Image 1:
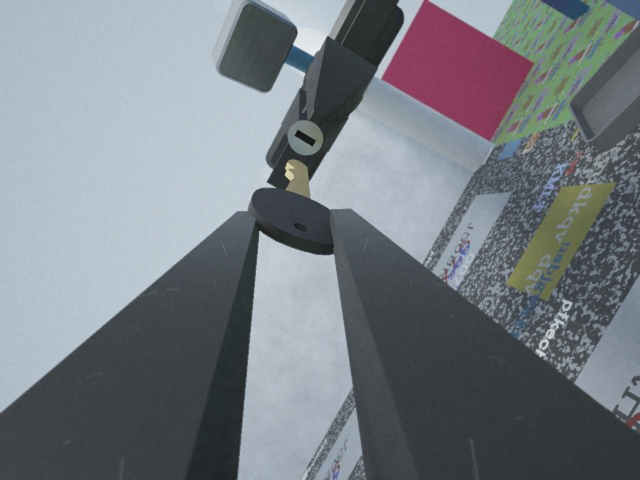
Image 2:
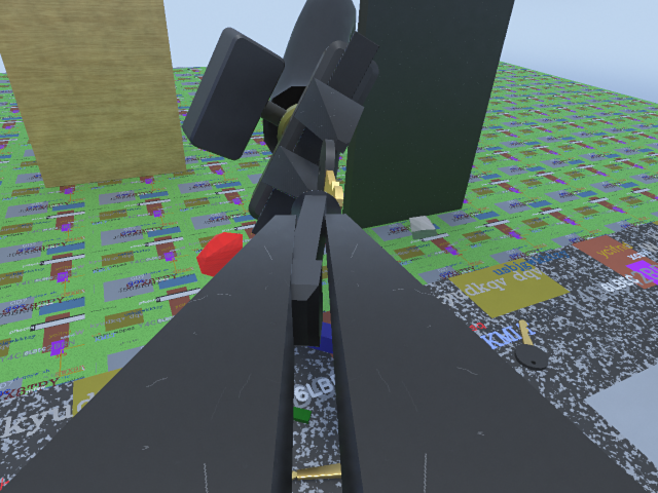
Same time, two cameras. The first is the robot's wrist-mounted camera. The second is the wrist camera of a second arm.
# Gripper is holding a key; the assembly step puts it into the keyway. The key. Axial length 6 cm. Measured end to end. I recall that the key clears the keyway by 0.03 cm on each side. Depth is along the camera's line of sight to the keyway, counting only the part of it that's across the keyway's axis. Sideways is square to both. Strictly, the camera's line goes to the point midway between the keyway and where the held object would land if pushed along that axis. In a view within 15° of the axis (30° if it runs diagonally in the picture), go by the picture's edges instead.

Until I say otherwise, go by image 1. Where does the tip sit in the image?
(295, 163)
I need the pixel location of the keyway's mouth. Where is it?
(305, 138)
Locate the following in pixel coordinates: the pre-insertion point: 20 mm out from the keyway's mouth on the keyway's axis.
(294, 156)
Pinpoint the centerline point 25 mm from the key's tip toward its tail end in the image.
(297, 188)
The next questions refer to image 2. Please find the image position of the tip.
(339, 202)
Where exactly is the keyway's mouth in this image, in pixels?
(316, 213)
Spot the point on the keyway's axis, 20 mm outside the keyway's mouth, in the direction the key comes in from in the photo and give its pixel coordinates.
(321, 187)
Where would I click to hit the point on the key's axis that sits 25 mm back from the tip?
(330, 185)
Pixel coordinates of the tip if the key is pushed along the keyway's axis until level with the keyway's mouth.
(337, 219)
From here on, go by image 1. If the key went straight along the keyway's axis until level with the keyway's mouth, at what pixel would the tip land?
(301, 152)
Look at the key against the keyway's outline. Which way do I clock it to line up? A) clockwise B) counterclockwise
A
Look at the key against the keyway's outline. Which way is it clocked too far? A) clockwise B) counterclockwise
B
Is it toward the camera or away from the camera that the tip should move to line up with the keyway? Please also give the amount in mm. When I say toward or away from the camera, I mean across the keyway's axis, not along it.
6 mm toward
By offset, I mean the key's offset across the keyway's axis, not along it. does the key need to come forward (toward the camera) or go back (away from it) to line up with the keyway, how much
forward, 6 mm
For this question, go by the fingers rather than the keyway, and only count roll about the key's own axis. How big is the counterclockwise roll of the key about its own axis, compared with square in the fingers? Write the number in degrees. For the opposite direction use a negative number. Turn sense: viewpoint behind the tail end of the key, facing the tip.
-23
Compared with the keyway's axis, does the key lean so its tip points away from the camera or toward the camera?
away
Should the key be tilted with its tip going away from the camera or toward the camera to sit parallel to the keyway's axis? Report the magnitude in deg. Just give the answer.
9 deg toward
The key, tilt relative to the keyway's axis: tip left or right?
left
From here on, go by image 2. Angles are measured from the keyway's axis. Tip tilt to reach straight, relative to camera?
10° away from the camera.
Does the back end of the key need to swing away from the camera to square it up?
No
